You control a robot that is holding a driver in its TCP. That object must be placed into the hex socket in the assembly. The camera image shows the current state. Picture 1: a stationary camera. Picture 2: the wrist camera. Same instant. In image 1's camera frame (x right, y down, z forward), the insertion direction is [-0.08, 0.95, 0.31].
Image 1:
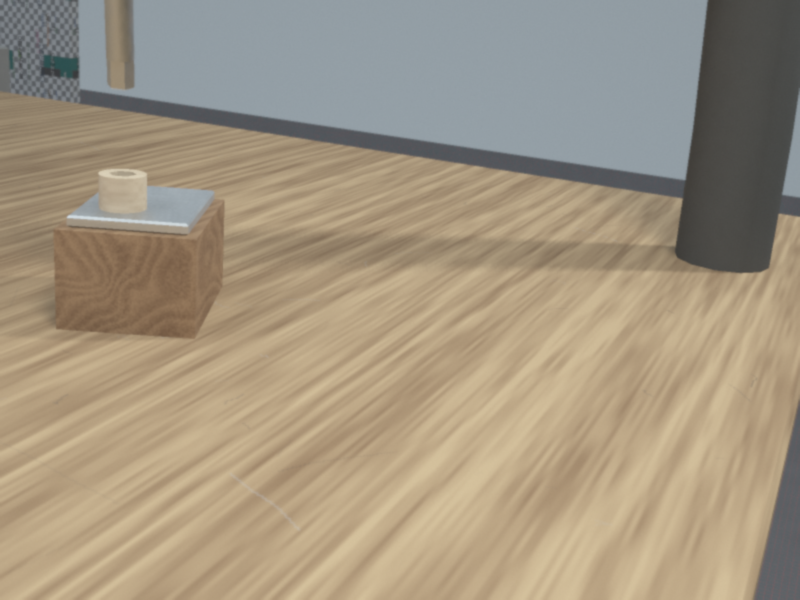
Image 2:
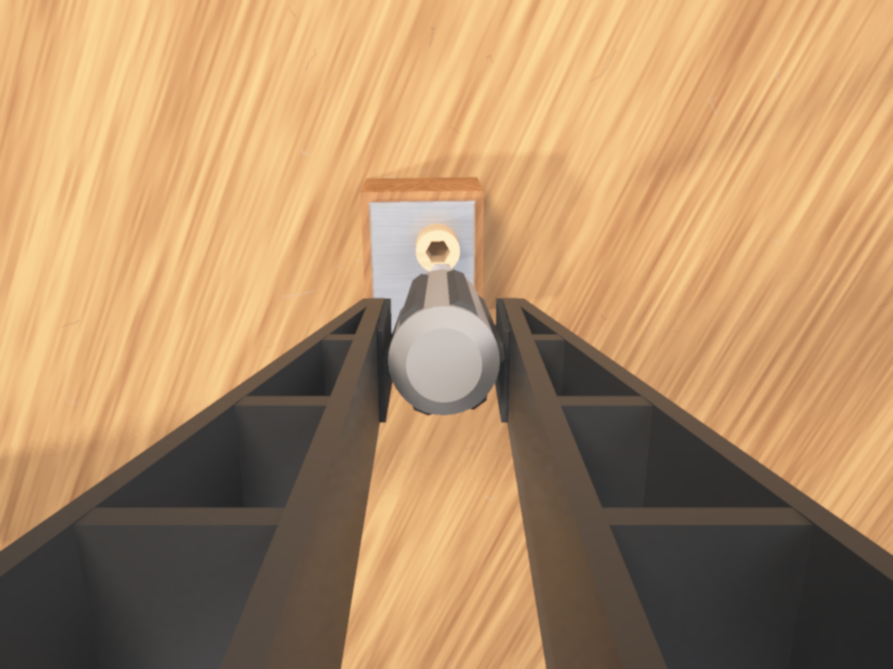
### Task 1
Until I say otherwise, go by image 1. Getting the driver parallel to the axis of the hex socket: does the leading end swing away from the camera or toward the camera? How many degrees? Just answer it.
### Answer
Toward, 10°
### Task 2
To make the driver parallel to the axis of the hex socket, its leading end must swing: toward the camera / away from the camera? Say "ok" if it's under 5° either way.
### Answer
Toward
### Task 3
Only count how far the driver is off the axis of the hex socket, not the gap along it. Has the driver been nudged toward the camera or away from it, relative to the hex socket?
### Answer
Away from it
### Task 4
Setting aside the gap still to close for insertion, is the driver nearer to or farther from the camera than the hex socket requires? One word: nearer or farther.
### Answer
farther
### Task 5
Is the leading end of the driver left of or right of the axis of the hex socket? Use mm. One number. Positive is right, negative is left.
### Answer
-0.4
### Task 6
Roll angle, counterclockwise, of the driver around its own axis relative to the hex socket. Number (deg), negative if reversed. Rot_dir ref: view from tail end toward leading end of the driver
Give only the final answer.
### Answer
-1
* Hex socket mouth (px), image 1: (122, 173)
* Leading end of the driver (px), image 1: (121, 86)
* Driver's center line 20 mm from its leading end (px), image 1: (119, 28)
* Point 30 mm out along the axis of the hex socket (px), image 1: (122, 87)
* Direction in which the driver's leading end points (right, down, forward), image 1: [-0.10, 0.88, 0.47]
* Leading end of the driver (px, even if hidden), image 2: (441, 275)
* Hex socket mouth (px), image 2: (437, 251)
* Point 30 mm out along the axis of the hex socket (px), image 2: (439, 272)
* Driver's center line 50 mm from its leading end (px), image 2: (442, 293)
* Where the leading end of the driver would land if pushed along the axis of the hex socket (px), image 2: (439, 254)
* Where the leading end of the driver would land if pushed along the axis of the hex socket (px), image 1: (121, 173)
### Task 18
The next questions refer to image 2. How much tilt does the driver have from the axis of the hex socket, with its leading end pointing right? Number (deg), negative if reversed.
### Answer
1
